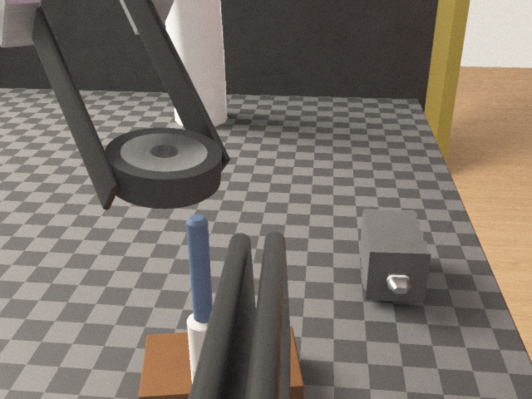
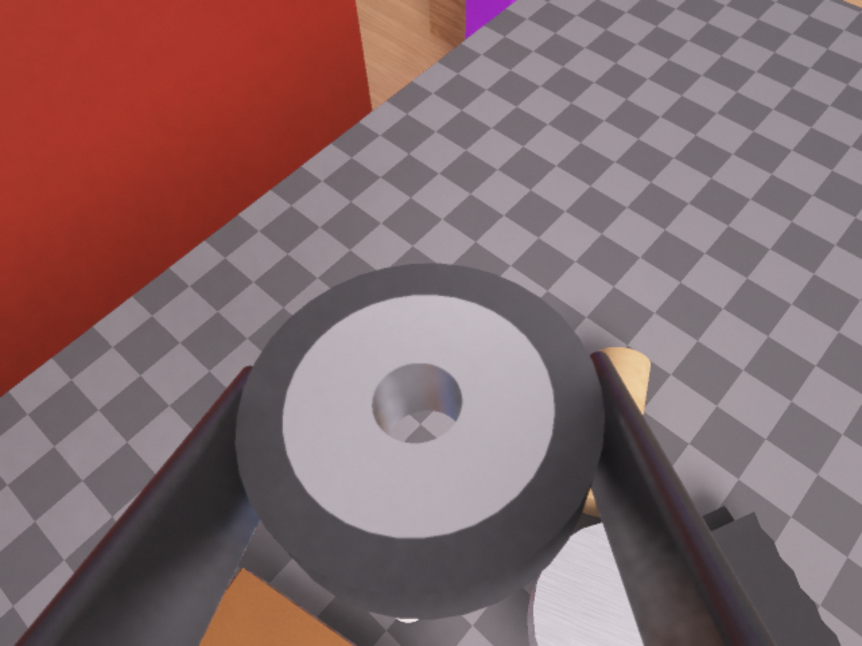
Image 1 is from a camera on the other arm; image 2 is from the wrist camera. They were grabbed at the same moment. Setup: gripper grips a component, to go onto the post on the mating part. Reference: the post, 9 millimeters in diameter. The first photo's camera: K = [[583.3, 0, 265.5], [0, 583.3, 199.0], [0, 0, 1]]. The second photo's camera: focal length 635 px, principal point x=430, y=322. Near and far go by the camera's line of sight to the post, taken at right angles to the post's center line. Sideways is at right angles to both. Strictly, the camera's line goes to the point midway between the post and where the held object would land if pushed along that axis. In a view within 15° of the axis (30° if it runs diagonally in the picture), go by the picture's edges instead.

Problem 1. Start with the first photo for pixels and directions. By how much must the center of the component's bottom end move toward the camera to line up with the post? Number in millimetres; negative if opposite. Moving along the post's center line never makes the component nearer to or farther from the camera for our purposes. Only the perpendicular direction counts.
-7.2
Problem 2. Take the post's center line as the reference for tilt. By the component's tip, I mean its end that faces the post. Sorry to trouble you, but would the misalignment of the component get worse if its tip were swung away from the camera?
Yes
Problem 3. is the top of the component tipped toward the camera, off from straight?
yes
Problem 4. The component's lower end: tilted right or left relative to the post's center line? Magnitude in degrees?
left, 5 deg
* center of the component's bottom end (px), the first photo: x=164, y=180
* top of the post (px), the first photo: x=196, y=217
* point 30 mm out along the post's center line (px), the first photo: x=192, y=150
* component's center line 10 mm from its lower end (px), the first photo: x=164, y=157
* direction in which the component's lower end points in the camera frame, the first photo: [-0.09, 0.86, 0.51]
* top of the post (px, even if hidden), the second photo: x=348, y=497
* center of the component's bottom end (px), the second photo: x=425, y=446
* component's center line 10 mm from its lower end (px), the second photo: x=418, y=411
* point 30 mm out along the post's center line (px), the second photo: x=310, y=433
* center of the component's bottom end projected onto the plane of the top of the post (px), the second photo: x=432, y=489
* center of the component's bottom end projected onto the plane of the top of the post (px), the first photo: x=168, y=228
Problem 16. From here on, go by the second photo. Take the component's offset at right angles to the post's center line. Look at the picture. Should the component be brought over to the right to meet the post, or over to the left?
left
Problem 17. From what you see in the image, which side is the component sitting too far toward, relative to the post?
The right
